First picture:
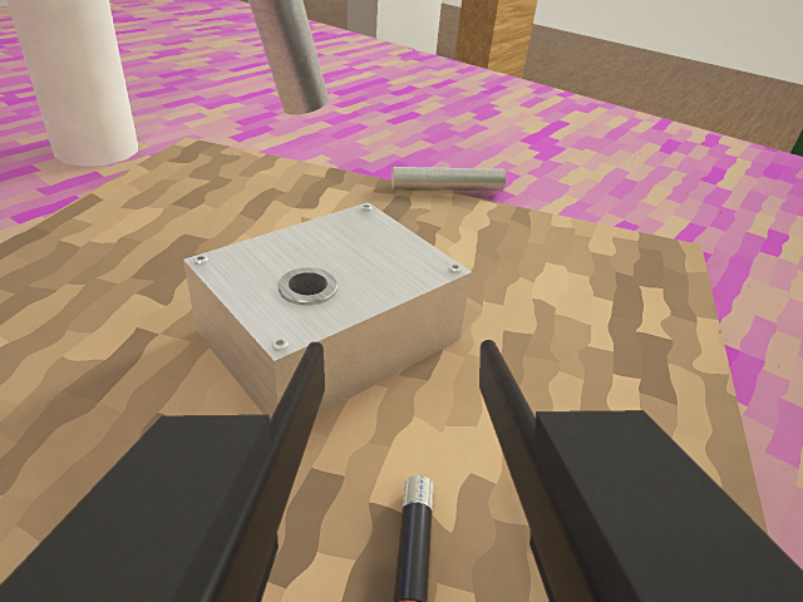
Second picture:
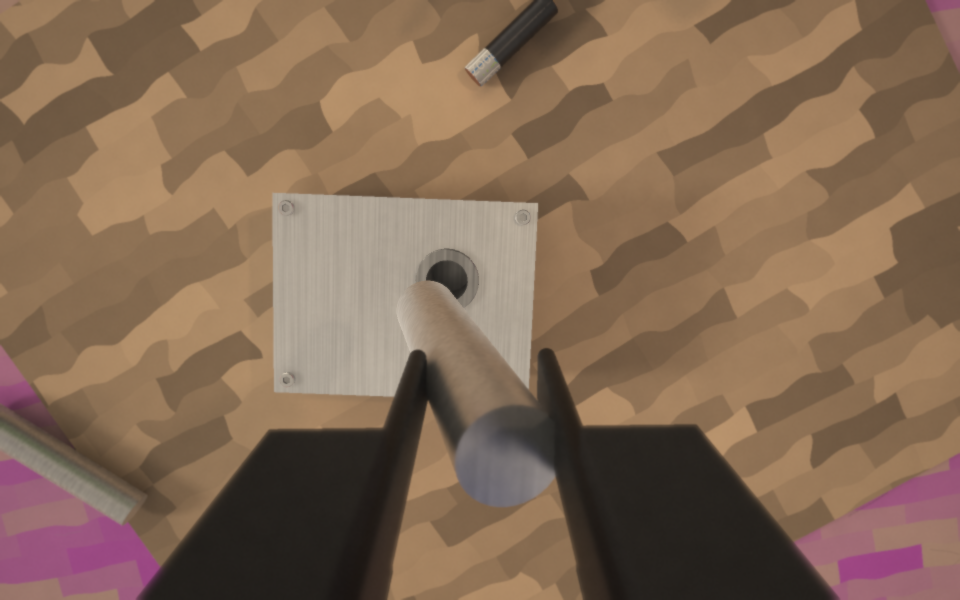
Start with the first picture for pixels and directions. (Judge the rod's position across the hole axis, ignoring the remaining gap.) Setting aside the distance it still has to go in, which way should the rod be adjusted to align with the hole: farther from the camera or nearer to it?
Nearer
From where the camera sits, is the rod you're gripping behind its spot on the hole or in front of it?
Behind
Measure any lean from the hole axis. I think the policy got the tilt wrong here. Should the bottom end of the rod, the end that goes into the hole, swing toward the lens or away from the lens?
toward
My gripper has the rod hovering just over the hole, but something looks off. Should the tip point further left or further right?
Further left.
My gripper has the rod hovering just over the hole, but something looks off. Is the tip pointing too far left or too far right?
Too far right.
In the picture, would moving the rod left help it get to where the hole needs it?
Yes
